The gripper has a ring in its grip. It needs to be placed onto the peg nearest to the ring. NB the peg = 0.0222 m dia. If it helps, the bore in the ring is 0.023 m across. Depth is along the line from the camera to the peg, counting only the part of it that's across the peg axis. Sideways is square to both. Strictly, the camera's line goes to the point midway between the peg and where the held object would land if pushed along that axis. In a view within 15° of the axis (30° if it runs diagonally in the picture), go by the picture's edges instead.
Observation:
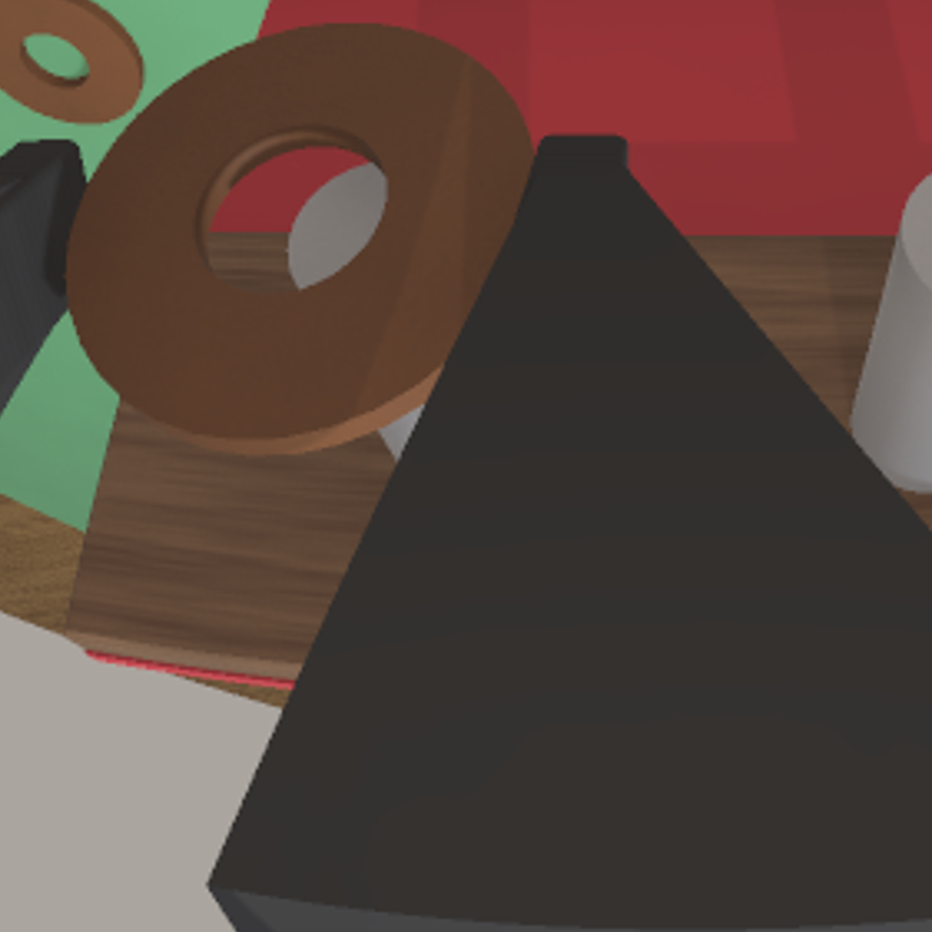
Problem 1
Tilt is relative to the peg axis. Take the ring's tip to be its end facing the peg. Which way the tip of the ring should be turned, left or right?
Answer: It should be turned to the left.
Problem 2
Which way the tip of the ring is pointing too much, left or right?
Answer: It points too much to the right.
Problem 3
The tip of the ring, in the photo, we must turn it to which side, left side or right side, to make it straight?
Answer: left
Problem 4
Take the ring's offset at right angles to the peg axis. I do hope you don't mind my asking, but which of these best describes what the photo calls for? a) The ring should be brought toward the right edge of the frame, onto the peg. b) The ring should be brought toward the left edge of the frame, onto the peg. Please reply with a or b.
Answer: a
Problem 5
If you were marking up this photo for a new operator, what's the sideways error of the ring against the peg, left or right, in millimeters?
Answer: Left, 8.0 mm
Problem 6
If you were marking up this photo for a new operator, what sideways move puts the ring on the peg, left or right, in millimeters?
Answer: Right, 8.0 mm
